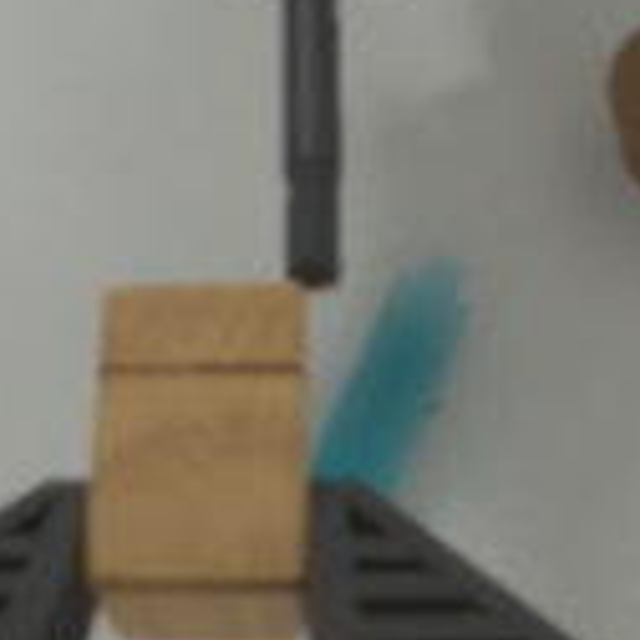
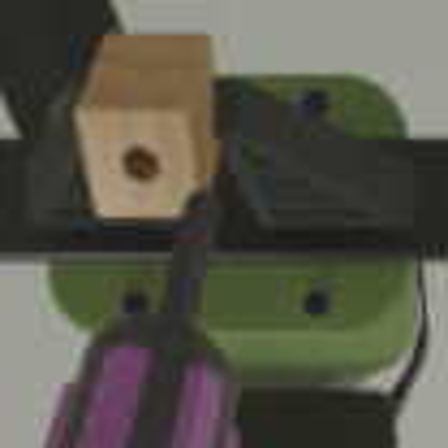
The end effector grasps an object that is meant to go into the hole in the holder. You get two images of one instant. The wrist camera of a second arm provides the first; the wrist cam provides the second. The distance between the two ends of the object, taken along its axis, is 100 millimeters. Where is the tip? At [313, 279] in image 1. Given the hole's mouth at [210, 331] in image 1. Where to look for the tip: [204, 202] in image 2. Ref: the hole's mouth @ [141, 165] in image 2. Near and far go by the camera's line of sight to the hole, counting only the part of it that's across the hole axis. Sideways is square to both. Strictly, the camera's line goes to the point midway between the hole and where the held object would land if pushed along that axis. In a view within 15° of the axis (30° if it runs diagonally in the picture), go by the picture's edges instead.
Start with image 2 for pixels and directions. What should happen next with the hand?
Shift the object 9 mm left and 1 mm toward the camera. Then slide it straight in.
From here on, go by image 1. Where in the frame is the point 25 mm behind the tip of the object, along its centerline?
[311, 39]
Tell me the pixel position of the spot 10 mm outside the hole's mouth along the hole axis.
[213, 227]
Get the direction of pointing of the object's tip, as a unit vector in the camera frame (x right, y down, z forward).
[0.00, 0.93, -0.38]
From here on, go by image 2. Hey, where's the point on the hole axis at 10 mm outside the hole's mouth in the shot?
[128, 203]
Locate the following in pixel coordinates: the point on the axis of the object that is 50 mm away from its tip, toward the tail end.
[146, 436]
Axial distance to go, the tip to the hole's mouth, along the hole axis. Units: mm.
2 mm
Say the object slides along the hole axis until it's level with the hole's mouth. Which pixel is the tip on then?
[206, 194]
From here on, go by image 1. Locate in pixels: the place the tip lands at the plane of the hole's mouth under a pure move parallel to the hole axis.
[313, 304]
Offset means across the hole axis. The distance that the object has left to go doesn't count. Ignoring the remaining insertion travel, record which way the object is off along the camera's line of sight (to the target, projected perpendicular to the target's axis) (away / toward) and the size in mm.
Toward, 5 mm
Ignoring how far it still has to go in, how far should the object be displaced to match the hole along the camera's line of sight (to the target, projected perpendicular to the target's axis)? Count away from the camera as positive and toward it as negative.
+5 mm
